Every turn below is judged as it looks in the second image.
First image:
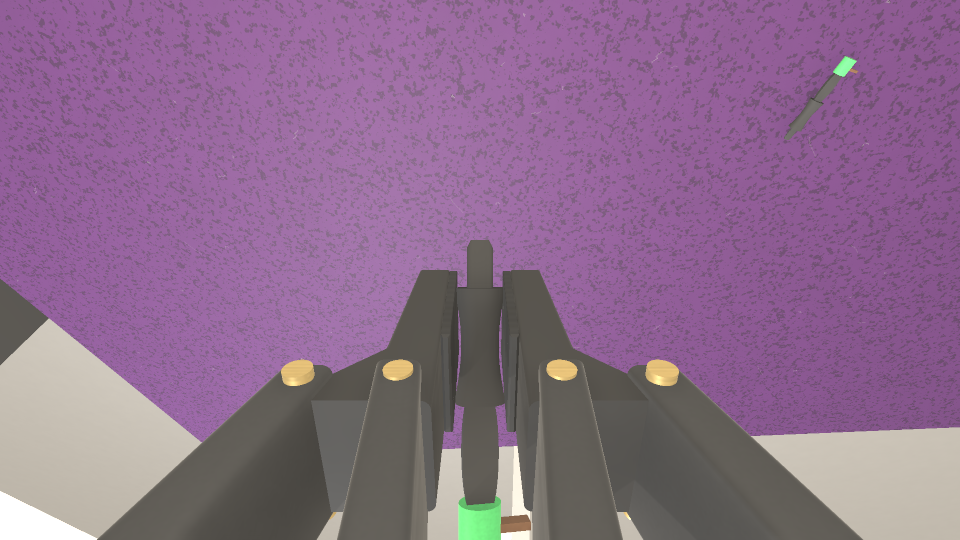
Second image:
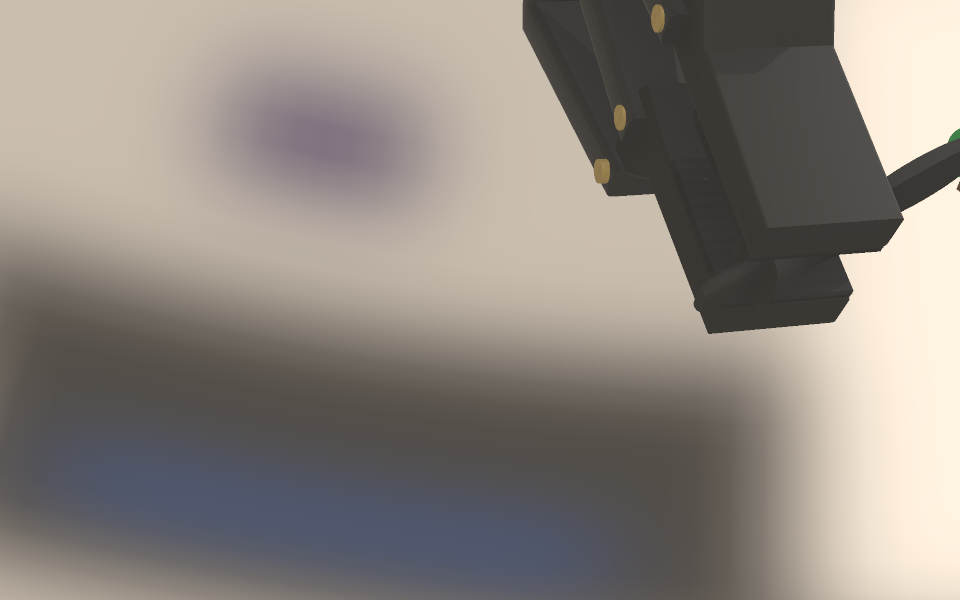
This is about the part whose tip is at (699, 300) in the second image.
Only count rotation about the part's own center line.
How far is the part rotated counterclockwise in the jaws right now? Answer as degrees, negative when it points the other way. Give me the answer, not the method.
10
